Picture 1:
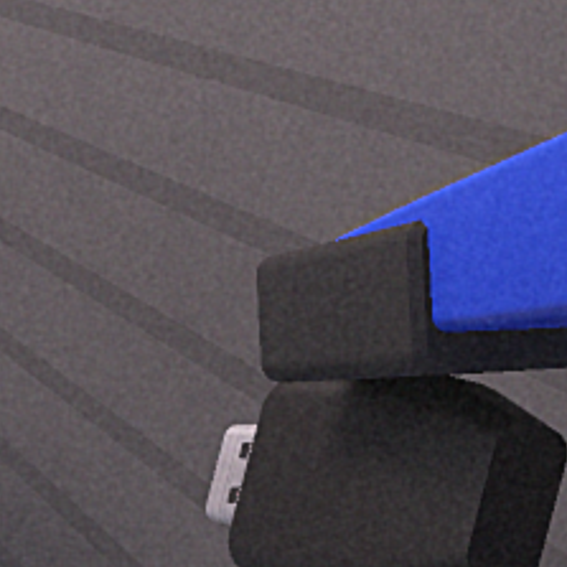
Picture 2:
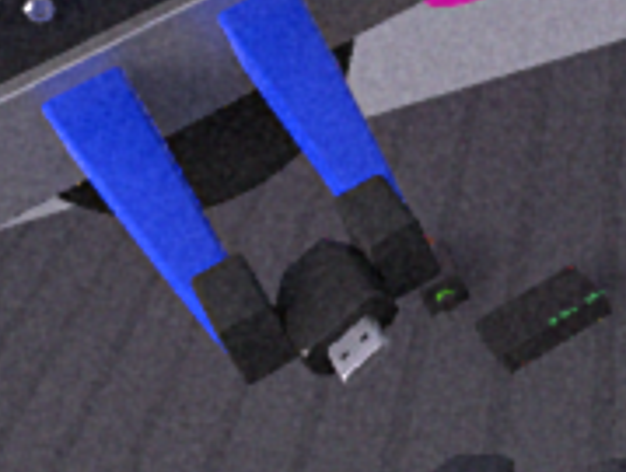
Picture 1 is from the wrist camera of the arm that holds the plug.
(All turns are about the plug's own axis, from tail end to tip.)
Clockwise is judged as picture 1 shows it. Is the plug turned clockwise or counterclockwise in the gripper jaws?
clockwise
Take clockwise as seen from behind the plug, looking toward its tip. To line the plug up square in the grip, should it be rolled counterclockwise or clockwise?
counterclockwise
